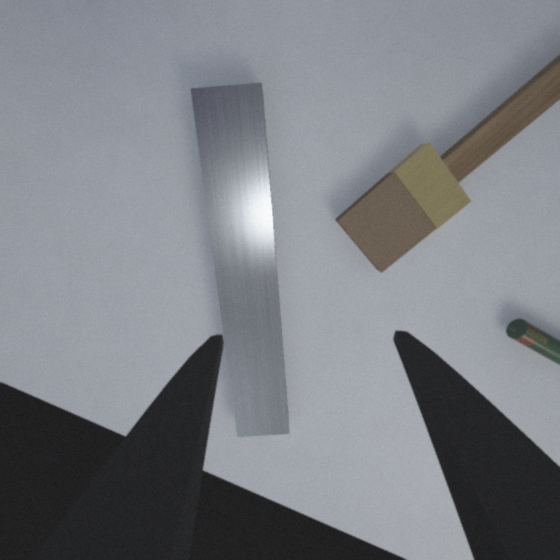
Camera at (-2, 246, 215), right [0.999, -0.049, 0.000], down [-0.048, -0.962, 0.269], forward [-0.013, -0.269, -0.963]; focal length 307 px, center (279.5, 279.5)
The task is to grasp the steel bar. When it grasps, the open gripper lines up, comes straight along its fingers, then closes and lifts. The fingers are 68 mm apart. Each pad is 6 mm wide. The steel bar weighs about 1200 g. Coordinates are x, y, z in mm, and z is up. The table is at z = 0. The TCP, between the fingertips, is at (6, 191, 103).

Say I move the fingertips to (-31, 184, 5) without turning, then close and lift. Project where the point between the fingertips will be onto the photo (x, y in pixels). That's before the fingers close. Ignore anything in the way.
(243, 286)

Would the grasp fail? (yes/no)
no
